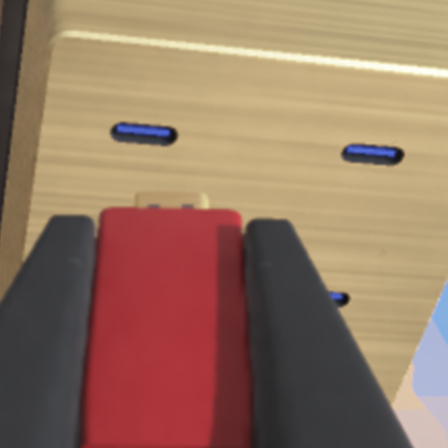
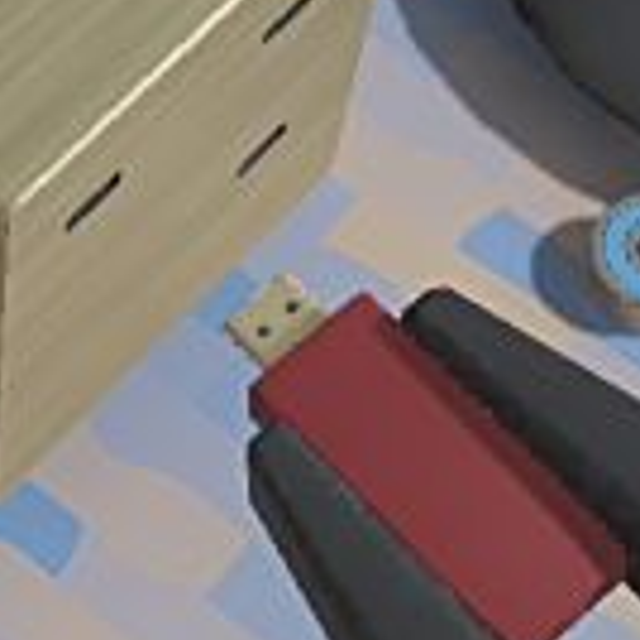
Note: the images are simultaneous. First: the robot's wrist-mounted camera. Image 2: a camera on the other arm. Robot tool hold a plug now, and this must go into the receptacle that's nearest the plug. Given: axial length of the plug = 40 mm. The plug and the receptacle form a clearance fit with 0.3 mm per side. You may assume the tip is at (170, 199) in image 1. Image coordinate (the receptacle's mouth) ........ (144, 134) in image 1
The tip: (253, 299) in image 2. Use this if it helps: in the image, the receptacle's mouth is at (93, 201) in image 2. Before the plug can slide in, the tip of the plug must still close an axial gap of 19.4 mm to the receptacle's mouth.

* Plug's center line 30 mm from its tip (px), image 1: (167, 389)
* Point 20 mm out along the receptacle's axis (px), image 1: (165, 229)
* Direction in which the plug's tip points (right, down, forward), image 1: [0.03, -0.62, 0.78]
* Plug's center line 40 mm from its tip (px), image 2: (567, 616)
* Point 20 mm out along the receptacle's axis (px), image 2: (253, 323)
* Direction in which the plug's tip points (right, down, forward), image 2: [-0.61, -0.66, 0.44]
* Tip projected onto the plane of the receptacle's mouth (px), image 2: (95, 180)
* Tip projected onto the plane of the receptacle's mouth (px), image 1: (149, 108)
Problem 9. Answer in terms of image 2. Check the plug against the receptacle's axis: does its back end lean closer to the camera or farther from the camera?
Closer
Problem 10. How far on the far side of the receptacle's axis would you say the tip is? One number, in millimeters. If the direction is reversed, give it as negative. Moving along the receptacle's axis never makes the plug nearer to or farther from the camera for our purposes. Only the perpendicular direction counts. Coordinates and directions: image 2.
-3
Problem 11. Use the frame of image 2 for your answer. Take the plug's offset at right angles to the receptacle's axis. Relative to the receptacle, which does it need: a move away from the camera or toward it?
away
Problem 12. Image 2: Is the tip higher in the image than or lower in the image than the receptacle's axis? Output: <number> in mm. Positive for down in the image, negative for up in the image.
-2
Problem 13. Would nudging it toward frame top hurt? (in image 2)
Yes
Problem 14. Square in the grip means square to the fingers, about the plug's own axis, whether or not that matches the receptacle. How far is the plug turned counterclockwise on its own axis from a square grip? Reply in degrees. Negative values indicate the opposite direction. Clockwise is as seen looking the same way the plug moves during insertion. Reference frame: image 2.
0.0
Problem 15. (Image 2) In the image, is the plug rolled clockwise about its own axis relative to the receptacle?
No
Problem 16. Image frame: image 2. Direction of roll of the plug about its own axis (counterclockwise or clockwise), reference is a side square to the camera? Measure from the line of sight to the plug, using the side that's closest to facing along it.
Clockwise
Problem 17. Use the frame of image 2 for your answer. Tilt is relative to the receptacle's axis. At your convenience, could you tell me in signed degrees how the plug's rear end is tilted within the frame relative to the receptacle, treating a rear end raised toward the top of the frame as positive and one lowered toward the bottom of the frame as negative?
-7.8°
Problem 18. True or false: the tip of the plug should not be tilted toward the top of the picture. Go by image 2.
True
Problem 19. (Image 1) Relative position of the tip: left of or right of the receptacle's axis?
Right
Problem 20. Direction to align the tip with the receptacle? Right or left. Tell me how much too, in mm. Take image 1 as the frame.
Left, 1 mm
